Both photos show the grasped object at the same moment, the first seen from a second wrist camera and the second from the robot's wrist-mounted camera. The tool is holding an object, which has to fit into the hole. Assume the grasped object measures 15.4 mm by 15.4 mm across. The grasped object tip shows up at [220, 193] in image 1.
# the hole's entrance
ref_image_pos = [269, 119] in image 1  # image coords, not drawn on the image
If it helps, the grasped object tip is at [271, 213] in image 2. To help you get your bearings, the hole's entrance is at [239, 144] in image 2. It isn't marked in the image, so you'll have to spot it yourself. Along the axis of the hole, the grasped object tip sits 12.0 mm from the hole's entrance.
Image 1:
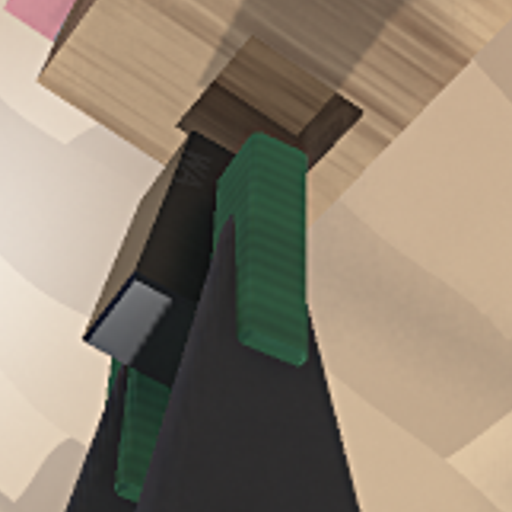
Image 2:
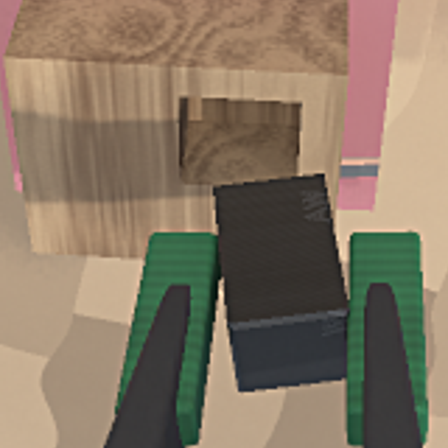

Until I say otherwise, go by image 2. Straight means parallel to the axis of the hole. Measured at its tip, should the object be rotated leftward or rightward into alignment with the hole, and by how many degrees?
Rightward, 9°
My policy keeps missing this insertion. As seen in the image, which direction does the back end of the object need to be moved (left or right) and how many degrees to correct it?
Left, 9 degrees
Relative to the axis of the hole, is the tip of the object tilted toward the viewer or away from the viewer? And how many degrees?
1 degree toward
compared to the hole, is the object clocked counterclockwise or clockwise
counterclockwise
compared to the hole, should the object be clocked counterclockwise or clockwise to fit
clockwise
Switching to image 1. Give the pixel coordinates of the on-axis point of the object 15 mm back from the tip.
[188, 280]
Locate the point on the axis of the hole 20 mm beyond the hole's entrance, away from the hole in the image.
[247, 214]
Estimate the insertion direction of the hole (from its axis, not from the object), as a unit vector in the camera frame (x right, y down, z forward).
[0.11, -0.51, 0.85]
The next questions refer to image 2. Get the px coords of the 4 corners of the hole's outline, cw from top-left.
[177, 96], [301, 102], [296, 190], [180, 183]
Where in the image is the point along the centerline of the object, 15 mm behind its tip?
[283, 296]
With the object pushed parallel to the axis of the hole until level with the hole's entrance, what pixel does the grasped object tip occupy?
[275, 155]
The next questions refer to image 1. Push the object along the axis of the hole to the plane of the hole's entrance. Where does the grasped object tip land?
[234, 138]
